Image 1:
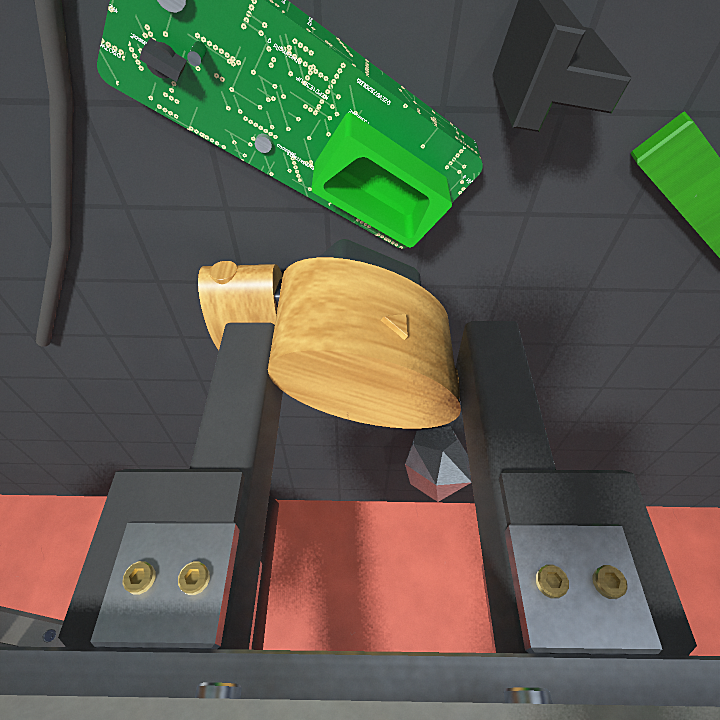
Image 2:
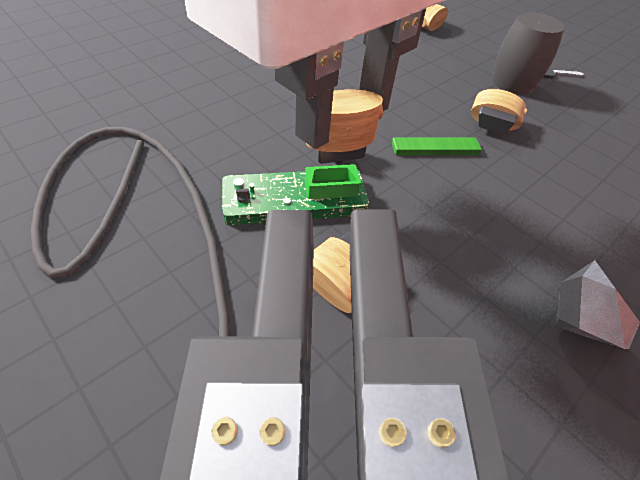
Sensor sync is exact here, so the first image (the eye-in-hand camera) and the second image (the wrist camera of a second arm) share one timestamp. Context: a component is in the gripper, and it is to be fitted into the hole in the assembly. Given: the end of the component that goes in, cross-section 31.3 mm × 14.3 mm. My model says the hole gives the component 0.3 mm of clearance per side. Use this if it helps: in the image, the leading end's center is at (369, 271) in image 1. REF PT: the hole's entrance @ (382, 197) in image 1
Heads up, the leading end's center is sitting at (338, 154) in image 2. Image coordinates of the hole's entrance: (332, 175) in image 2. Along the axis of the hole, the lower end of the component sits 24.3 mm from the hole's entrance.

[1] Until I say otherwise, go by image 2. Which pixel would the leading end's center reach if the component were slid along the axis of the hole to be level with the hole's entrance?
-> (335, 182)

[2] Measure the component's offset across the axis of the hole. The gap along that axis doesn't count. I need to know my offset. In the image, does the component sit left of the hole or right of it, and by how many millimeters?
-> Right of it, 2 mm

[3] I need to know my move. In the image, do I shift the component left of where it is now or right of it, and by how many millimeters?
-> Left of it, 2 mm

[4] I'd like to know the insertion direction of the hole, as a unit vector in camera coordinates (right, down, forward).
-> [-0.06, 0.63, 0.78]

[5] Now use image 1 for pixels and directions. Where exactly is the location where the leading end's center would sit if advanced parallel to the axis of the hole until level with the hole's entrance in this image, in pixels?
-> (369, 216)

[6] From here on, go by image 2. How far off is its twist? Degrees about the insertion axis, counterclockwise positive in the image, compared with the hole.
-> +6.4

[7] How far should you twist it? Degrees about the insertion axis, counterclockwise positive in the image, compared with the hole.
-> -6.4

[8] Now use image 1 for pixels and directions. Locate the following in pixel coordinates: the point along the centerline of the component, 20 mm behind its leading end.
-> (369, 328)

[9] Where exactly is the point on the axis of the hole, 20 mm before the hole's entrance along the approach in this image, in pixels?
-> (383, 242)

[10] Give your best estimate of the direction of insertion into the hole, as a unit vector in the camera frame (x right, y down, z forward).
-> [0.01, -0.79, 0.62]

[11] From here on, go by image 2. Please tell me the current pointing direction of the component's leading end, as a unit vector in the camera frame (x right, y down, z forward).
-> [-0.06, 0.63, 0.78]

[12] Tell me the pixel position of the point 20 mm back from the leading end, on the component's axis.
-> (342, 128)

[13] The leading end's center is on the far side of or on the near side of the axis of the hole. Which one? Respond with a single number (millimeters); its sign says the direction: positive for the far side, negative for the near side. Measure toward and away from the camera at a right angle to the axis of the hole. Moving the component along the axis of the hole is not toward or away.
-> -7

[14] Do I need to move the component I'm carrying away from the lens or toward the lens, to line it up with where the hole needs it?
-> I need to move it away from the lens.

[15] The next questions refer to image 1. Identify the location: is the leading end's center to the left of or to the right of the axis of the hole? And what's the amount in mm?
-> 4 mm left
